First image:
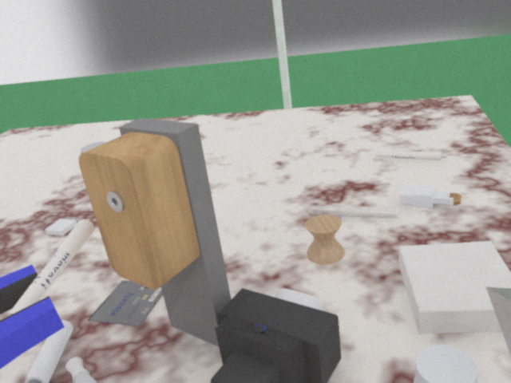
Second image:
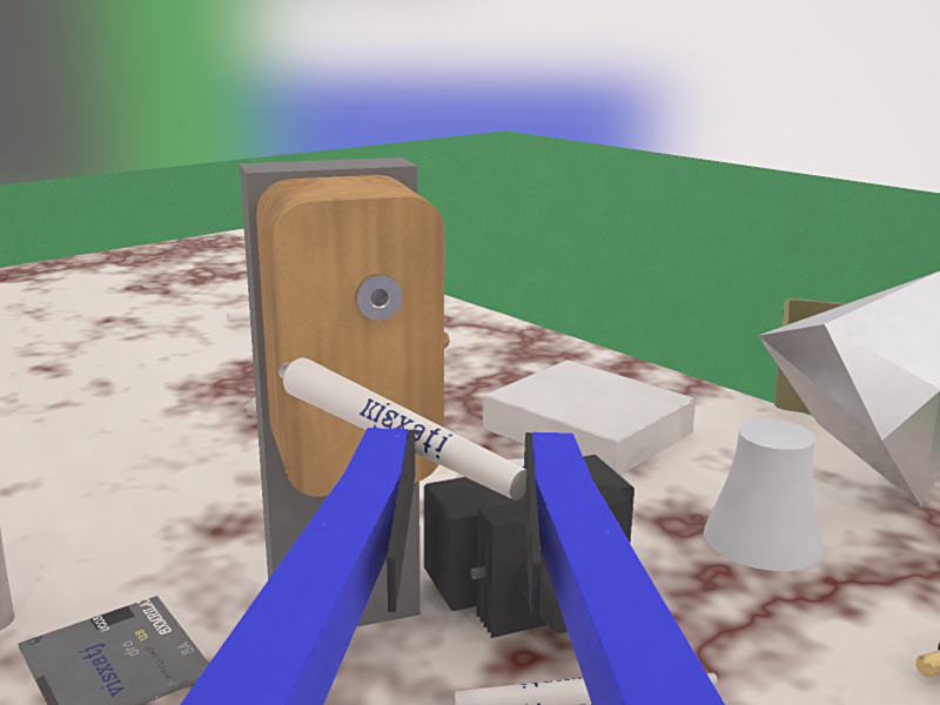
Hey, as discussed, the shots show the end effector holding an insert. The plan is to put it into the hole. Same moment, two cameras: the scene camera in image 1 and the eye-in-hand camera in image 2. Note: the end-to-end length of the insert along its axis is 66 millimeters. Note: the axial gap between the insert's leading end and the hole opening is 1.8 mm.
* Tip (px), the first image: (90, 221)
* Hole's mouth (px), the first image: (114, 201)
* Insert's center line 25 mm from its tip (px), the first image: (66, 252)
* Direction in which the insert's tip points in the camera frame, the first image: [0.12, -0.48, 0.87]
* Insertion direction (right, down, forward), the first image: [0.57, -0.42, 0.71]
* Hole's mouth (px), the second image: (379, 298)
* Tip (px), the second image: (285, 369)
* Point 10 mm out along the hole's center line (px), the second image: (391, 311)
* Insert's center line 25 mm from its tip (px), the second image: (362, 407)
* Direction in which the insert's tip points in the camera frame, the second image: [-0.73, -0.29, 0.63]
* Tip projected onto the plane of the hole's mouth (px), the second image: (284, 367)
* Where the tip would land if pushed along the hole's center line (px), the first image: (93, 219)

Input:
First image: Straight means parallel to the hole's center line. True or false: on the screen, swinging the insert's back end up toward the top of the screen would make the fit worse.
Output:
False

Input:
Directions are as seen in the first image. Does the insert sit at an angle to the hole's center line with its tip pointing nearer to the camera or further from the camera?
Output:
Further

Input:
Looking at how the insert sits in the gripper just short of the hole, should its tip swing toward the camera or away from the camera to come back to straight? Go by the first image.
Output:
Its tip should swing 24° toward the camera.

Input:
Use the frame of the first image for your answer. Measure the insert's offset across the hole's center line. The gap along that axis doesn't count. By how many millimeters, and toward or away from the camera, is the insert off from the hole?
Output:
25.3 mm away from the camera.

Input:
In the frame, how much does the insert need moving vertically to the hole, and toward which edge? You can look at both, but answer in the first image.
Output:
2.4 mm, toward the top edge
